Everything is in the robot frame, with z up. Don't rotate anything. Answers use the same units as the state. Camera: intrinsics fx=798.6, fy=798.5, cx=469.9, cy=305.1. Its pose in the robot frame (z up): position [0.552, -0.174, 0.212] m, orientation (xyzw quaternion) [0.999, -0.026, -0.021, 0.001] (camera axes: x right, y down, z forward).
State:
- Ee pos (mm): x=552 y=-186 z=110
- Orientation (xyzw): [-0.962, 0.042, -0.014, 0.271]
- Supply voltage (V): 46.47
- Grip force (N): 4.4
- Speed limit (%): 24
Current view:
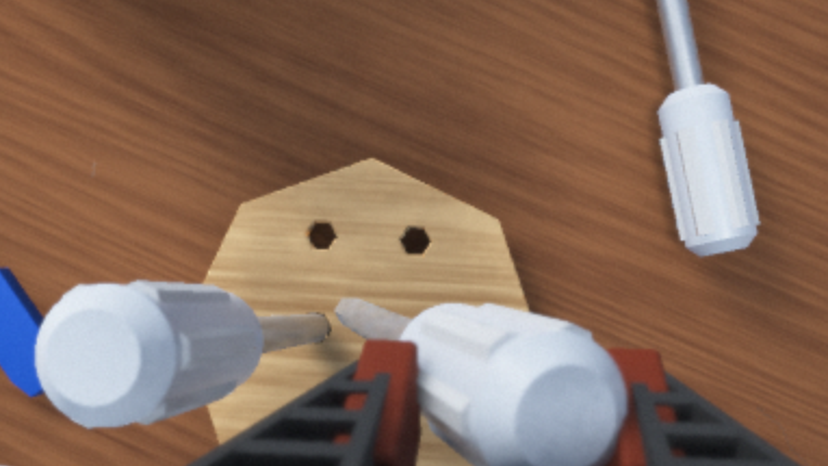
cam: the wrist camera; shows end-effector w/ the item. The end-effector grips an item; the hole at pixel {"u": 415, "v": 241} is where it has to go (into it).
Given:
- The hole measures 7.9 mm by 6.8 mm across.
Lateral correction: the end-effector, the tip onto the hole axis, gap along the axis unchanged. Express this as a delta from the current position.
x=16 y=17 z=0

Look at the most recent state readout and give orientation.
[-0.962, 0.042, -0.014, 0.271]

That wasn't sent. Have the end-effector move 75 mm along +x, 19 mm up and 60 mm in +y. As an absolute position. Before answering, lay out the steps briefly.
Now at x=552 y=-186 z=110
Move by x=75 y=60 z=19
x: 552 + 75 = 627
y: -186 + 60 = -126
z: 110 + 19 = 129
Answer: x=627 y=-126 z=129
